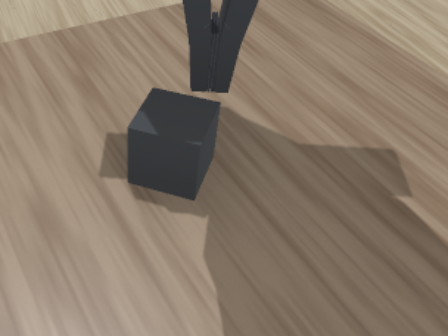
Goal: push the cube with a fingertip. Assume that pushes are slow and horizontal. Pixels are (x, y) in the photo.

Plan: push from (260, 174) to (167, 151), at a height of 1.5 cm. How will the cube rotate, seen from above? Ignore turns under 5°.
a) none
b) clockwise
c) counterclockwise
b
